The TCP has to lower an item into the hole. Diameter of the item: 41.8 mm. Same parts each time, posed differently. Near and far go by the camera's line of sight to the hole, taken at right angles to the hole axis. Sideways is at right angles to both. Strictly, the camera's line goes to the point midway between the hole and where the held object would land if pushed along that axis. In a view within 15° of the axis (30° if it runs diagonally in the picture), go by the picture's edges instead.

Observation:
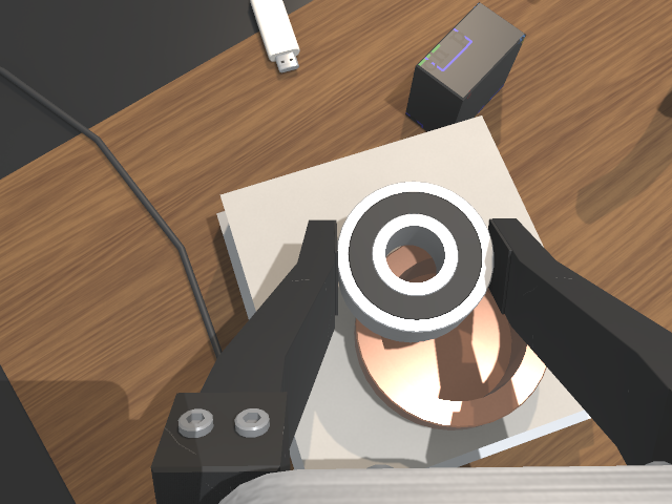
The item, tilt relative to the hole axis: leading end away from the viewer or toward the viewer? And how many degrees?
2.8° away
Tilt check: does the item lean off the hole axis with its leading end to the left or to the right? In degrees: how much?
0.1° right
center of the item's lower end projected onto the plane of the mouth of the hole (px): [408, 272]
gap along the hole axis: 1 mm

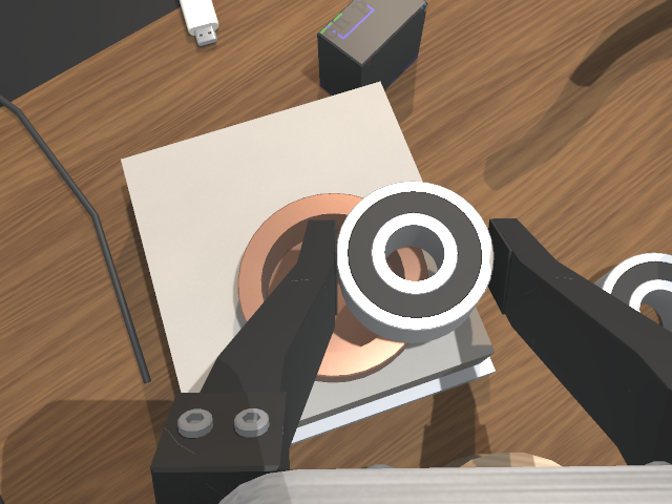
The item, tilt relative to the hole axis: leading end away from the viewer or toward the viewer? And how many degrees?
0.5° away
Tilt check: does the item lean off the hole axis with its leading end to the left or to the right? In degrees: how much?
2.1° right
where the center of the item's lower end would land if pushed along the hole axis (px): [409, 273]
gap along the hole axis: 2 mm

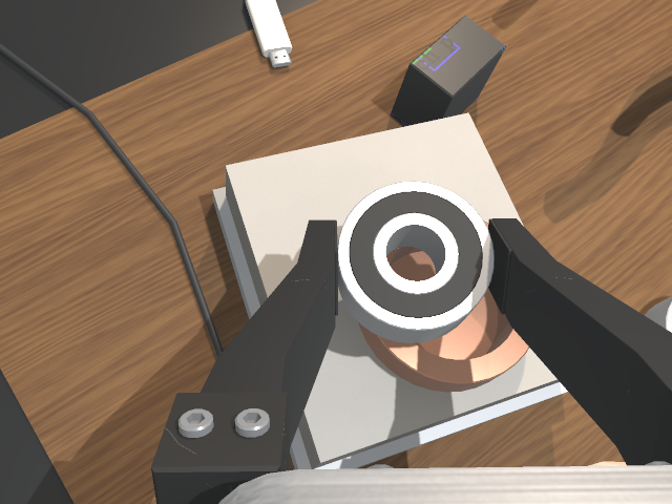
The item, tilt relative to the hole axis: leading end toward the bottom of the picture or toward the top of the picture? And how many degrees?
4.7° up
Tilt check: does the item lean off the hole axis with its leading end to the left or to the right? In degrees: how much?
7.9° right
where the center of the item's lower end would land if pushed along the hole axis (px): [401, 281]
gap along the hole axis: 8 mm
